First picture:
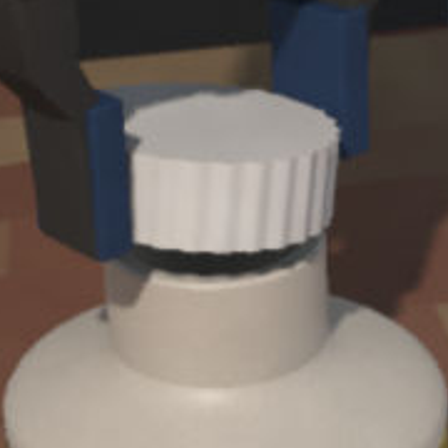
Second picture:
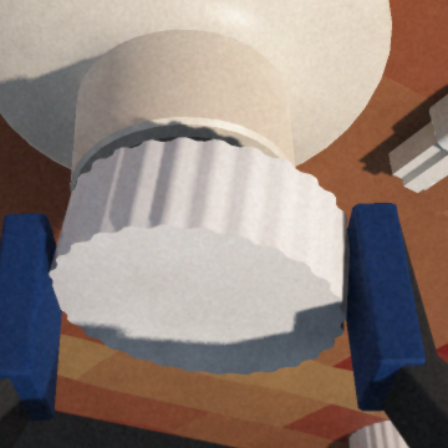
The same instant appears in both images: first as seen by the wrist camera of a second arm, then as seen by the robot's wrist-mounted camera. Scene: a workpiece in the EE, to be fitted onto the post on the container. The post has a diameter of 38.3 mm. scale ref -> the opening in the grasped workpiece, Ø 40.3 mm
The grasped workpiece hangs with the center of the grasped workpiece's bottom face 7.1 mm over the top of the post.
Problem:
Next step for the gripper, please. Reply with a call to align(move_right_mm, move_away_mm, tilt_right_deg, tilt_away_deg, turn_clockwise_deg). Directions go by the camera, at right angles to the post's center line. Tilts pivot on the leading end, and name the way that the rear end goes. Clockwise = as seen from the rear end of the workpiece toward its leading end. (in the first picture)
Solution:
align(2.8, 2.7, -7, -6, 0)

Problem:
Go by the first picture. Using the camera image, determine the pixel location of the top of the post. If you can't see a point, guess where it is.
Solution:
(212, 233)

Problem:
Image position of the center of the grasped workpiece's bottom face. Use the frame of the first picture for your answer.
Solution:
(194, 204)

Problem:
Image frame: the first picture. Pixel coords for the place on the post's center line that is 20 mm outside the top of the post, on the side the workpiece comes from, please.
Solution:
(206, 127)

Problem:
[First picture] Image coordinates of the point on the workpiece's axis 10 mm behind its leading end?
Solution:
(198, 148)

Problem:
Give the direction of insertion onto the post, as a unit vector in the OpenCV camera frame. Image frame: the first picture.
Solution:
[0.12, 0.91, 0.41]

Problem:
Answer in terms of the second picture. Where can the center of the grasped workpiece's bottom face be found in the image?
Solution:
(208, 231)

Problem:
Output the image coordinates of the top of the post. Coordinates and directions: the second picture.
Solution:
(184, 198)

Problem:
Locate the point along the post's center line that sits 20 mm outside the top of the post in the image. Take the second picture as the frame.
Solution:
(186, 301)

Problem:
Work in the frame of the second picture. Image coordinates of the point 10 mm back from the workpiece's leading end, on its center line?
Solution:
(199, 283)

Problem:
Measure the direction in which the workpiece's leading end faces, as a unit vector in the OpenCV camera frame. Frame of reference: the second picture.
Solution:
[0.14, -0.85, 0.51]

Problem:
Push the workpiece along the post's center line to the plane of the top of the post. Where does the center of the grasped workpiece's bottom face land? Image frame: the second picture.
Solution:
(207, 197)

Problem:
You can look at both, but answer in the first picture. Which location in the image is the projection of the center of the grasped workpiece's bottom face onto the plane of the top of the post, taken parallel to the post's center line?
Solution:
(196, 241)

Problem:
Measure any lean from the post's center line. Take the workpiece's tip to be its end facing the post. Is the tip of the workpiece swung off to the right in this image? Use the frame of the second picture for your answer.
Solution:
Yes.
